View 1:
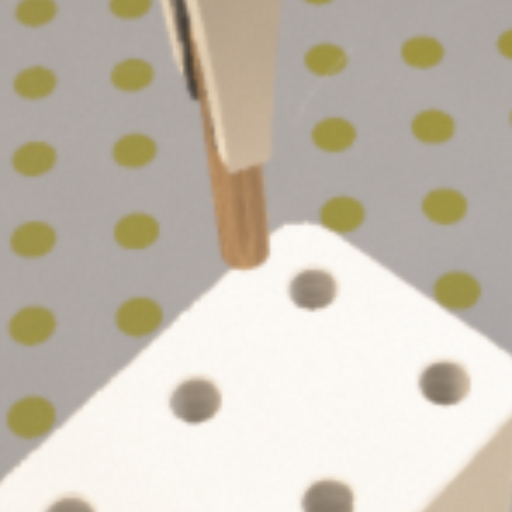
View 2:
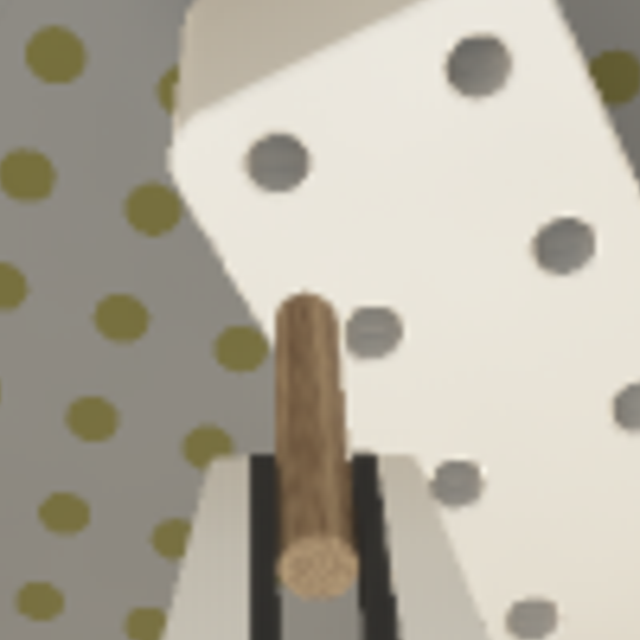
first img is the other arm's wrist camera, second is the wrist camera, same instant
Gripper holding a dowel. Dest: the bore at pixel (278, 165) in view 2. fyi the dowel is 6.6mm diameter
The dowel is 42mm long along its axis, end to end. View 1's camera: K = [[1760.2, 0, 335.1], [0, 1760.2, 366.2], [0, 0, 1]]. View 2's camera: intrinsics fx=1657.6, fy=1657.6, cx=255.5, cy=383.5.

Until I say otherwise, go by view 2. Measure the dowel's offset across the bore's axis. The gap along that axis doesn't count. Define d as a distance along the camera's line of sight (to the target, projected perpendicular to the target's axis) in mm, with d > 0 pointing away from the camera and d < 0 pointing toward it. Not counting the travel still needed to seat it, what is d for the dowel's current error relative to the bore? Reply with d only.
9.9
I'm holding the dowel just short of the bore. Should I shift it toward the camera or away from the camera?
I should shift it toward the camera.
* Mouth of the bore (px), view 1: [312, 287]
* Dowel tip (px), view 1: [245, 250]
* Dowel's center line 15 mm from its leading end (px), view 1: [237, 179]
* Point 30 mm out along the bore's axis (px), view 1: [304, 152]
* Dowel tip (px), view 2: [305, 320]
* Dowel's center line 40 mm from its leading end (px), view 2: [318, 552]
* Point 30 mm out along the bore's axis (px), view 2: [282, 293]
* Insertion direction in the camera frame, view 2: [0.00, -0.51, 0.86]
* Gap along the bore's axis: 0.0175 m
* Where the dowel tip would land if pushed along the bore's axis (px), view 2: [301, 245]
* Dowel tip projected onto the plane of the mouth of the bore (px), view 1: [254, 323]
